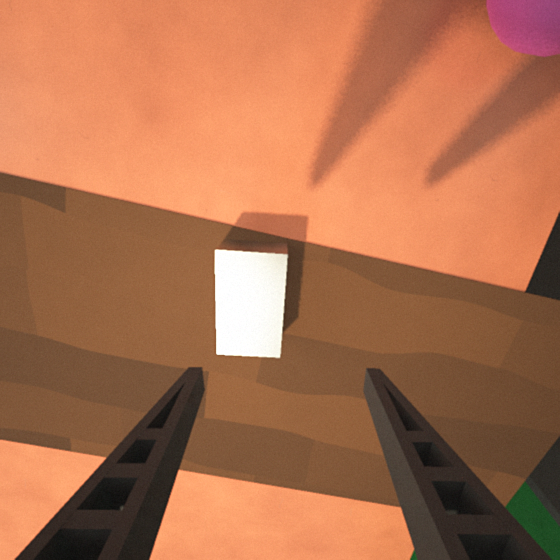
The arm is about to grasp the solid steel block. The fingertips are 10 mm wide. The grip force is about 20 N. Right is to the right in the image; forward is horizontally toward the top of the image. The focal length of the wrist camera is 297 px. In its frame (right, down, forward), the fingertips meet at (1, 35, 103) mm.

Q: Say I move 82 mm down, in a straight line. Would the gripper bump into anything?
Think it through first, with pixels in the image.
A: Path of the gripper's tip: (283, 379) to (284, 287)
Height above the table: 96 mm to 13 mm
After 72 mm, a finger hits the solid steel block at (226, 287).
Answer: Yes.
